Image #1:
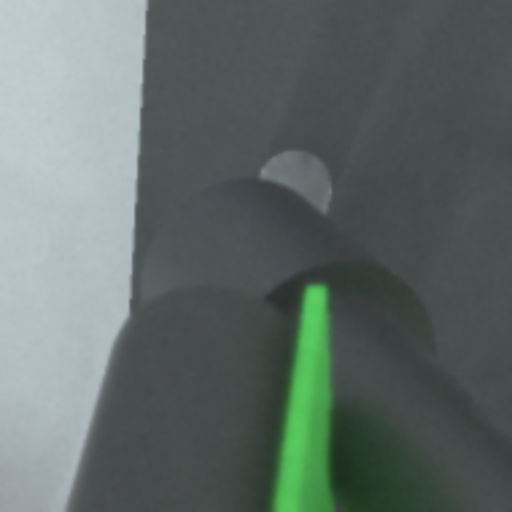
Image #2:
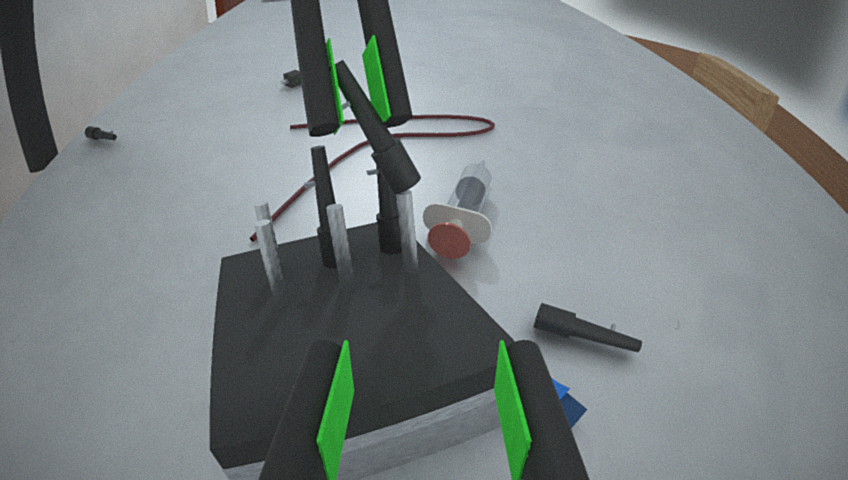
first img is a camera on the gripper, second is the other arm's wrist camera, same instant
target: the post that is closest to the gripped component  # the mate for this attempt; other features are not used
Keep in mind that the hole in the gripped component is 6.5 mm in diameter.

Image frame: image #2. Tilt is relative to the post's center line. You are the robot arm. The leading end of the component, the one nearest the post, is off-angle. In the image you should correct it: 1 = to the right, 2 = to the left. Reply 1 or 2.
2

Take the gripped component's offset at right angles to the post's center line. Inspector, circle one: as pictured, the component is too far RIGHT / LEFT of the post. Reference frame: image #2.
Right
